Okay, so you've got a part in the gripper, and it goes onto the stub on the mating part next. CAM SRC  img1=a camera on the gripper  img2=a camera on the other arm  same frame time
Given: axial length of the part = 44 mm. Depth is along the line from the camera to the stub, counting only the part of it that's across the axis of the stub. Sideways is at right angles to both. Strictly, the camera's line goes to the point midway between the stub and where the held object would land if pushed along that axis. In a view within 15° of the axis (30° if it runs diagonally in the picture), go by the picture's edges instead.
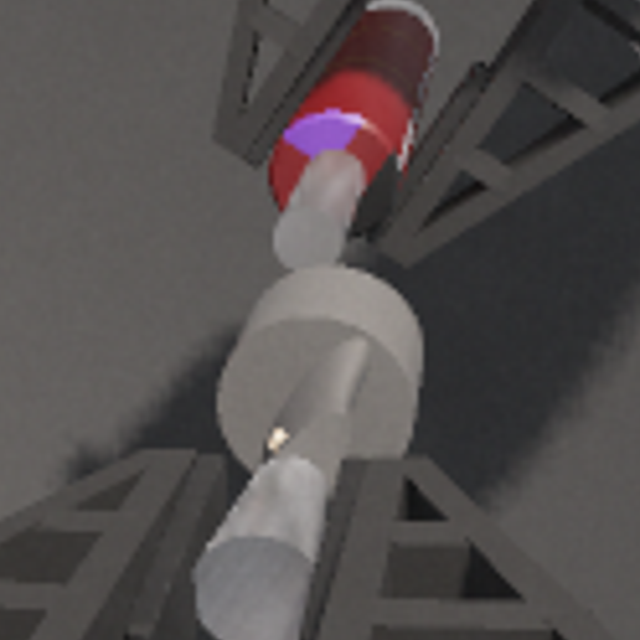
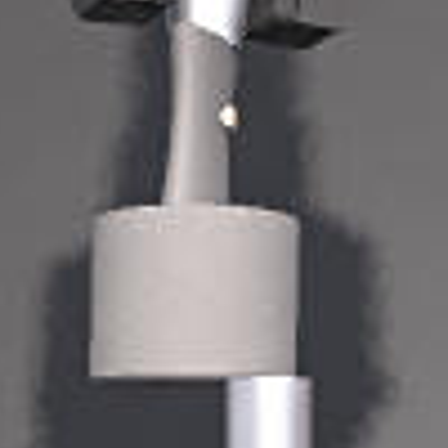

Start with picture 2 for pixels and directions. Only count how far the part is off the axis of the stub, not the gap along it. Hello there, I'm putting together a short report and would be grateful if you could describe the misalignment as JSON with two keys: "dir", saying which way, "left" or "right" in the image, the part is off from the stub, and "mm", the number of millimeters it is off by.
{"dir": "left", "mm": 6}

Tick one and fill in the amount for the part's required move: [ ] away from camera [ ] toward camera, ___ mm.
Toward camera, 9 mm
